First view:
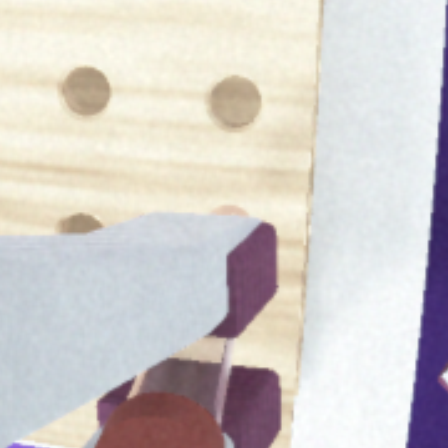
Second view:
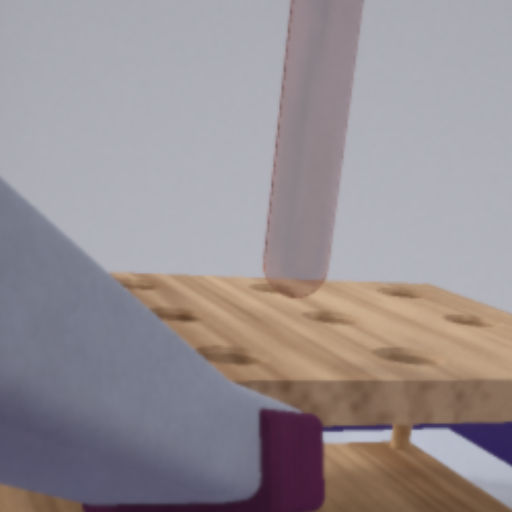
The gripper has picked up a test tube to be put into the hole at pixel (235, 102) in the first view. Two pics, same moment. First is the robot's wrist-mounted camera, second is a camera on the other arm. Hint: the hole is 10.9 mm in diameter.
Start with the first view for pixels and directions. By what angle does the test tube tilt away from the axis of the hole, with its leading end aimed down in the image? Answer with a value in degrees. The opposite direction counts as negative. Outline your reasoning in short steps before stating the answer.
Leading end at (230, 224)
50 mm back along its center line: (204, 310)
If it were straight, that would be at (185, 311)
The difference has a component of 1.6 px up in the image
At about 6.42 px/mm, that's 1.6 / 6.42 = 0.2 mm
Its tail end leans asin(0.2 / 50) = 0° that way
Answer: 0
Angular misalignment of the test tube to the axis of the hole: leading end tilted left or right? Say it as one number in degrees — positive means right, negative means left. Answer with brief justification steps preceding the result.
Leading end at (230, 224)
50 mm back along its center line: (204, 310)
If it were straight, that would be at (185, 311)
The difference has a component of 19.1 px right
At about 6.85 px/mm, that's 19.1 / 6.85 = 2.8 mm
Its tail end leans asin(2.8 / 50) = 3° that way, so its leading end points left
Answer: -3
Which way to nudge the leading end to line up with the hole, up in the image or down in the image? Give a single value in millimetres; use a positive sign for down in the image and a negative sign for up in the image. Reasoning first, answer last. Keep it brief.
Leading end at (230, 224), hole at (235, 102)
Gap along the axis ≈ 9.9 mm
Pushed straight in, it lands at (236, 212)
Its miss has a component of 110.3 px down in the image
Scale that way ≈ 4.71 px/mm
Offset = 110.3 / 4.71 = 23.4 mm
Answer: -23.4
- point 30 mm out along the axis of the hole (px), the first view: (213, 122)
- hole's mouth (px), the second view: (408, 356)
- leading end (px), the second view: (292, 296)
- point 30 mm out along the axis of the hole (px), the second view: (432, 175)
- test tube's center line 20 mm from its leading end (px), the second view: (307, 166)
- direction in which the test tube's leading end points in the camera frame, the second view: [-0.13, 0.91, 0.38]
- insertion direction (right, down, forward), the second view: [-0.10, 0.94, 0.34]
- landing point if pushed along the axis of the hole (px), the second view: (286, 357)
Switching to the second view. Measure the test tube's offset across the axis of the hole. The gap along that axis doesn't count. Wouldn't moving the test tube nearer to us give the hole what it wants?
No
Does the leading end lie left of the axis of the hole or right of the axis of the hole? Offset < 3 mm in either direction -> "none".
left
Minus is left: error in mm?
-20.4 mm
